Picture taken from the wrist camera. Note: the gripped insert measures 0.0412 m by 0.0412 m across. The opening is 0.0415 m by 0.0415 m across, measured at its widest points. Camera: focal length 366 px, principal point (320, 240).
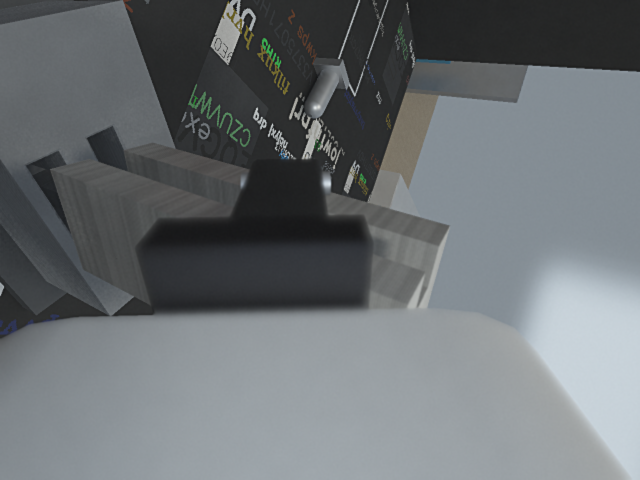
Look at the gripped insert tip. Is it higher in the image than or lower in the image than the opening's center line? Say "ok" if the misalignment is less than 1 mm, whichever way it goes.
Lower
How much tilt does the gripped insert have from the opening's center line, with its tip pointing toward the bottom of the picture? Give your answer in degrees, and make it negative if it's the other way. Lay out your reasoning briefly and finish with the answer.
Tip at (119, 203)
50 mm back along its center line: (212, 240)
If it were straight, that would be at (211, 235)
The difference has a component of 4.6 px toward the bottom of the picture
At about 2.85 px/mm, that's 4.6 / 2.85 = 1.6 mm
Its rear end leans asin(1.6 / 50) = 2° that way, so its tip points toward the top of the picture
So: -2
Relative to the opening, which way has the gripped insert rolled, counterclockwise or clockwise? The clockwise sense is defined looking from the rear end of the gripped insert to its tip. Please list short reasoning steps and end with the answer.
Across its tip, its midline runs from (107, 154) to (129, 246)
Matched to the opening, that would run from (96, 158) to (137, 241)
So it's rolled about 12° clockwise
So: Clockwise
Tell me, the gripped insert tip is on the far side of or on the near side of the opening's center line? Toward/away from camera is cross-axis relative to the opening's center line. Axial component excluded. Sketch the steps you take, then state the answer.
Tip at (119, 203), opening at (96, 185)
Gap along the axis ≈ 35.1 mm
Pushed straight in, it lands at (68, 186)
Its miss has a component of 25.7 px to the near side
Scale that way ≈ 2.2 px/mm
Offset = 25.7 / 2.2 = 11.7 mm
So: Near side
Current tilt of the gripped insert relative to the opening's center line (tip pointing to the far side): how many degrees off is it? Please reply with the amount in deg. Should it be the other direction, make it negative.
-2
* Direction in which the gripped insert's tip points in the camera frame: [-0.87, -0.30, 0.39]
